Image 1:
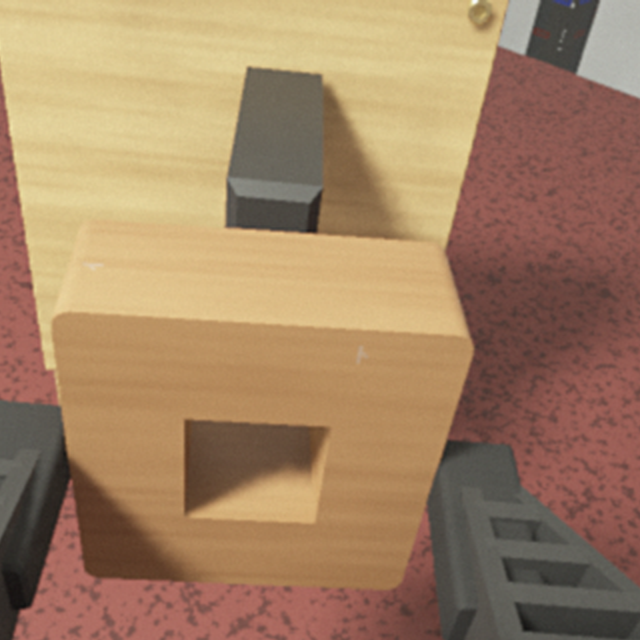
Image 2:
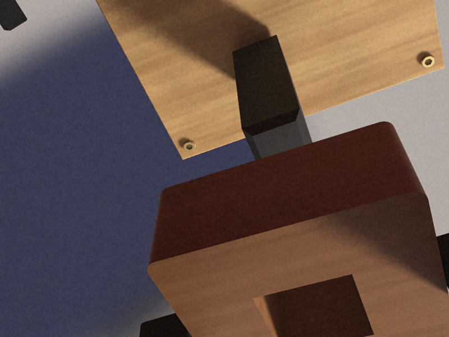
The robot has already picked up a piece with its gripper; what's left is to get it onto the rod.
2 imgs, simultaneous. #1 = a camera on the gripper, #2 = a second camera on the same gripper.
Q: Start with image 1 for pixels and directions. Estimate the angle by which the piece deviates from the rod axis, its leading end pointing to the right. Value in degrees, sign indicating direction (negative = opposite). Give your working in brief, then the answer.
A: Leading end at (254, 376)
10 mm back along its center line: (254, 425)
If it were straight, that would be at (250, 424)
The difference has a component of 4.0 px to the right
At about 7.75 px/mm, that's 4.0 / 7.75 = 0.5 mm
Its back end leans asin(0.5 / 10) = 3° that way, so its leading end points to the left
Answer: -3

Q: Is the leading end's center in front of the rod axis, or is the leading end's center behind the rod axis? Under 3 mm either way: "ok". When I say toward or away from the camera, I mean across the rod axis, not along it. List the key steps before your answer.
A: Image 1: leading end at (254, 376), rod at (270, 232)
Image 2: leading end at (303, 238), rod at (280, 146)
Let g be the gap along the axis, d the offset away from image 1's camera, and s the offset to the right in image 1
s ≈ -0.4 mm
In image 1 it looks 19.1 mm out along the axis: 0.48 g + 0.88 d = 19.1
In image 2 it looks 19.2 mm out along the axis: 0.56 g - 0.82 d + 0.1 s = 19.2
Solving: g = 36.8 mm, d = 1.6 mm
Answer: ok

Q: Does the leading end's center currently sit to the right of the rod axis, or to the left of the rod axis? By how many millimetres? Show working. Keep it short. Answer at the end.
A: Leading end at (254, 376), rod at (270, 232)
Gap along the axis ≈ 36.5 mm
Pushed straight on, it lands at (267, 241)
Its miss has a component of 2.3 px to the left
Scale that way ≈ 5.96 px/mm
Offset = 2.3 / 5.96 = 0.4 mm
Answer: Left, 0.4 mm

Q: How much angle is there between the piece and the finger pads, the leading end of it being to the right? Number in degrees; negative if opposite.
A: -3

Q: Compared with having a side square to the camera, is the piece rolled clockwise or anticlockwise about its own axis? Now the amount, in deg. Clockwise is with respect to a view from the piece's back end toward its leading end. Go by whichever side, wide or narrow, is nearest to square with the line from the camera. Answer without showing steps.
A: Clockwise, 3 degrees

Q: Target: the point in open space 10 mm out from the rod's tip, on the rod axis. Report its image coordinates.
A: (267, 264)

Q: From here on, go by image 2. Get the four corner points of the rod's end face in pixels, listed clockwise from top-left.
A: (252, 136), (295, 120), (308, 156), (266, 170)

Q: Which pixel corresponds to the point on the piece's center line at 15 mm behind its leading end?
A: (312, 298)

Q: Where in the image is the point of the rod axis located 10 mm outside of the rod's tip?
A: (286, 168)

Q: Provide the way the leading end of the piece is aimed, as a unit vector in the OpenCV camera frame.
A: [0.01, -0.59, 0.81]

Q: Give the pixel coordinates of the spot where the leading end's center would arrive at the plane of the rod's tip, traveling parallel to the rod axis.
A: (280, 140)

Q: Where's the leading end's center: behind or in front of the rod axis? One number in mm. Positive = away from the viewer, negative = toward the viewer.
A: -1.7

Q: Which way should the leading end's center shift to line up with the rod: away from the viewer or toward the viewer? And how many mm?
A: Away, 1.7 mm
